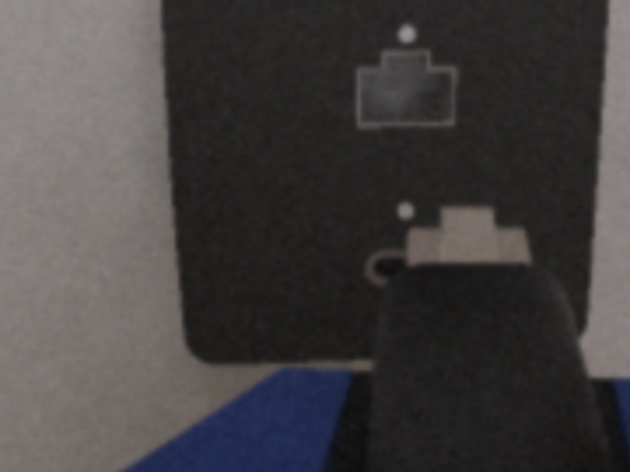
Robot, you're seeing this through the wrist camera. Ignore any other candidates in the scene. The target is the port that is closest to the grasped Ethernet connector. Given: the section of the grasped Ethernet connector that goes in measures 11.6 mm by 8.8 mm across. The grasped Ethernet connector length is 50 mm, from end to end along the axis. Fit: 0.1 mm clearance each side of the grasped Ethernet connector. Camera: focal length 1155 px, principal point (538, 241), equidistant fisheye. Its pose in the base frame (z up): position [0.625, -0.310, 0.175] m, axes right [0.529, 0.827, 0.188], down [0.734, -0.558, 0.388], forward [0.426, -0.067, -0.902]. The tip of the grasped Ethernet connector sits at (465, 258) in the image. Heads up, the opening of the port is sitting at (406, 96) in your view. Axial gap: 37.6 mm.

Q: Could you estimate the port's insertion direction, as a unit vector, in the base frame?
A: [0.00, 0.00, -1.00]
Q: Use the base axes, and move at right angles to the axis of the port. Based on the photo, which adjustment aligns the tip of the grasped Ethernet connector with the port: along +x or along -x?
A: -x
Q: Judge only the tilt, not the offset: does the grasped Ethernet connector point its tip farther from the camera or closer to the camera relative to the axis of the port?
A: farther
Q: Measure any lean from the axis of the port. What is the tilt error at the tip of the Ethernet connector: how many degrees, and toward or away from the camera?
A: 1.9° away from the camera
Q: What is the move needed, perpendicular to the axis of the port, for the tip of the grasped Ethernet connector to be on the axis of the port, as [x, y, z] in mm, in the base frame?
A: [-7.1, 1.3, 0.0]
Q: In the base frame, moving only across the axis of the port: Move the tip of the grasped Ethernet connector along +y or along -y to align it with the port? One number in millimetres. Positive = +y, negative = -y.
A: 1.3
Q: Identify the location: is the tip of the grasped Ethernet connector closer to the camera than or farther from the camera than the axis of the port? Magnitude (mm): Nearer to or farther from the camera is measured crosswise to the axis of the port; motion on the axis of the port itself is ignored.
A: 7.1 mm farther
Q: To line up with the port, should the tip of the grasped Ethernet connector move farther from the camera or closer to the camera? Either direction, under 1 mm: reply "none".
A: closer
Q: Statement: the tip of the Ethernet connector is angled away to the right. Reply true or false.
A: true
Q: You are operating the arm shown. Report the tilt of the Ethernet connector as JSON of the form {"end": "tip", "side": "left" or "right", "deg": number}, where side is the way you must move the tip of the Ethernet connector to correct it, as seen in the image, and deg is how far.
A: {"end": "tip", "side": "left", "deg": 5.0}
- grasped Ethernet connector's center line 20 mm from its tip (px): (474, 350)
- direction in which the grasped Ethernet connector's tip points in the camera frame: [-0.10, -0.38, 0.92]
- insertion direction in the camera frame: [-0.19, -0.39, 0.90]
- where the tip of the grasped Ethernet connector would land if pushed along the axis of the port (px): (428, 143)
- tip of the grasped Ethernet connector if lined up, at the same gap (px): (436, 199)
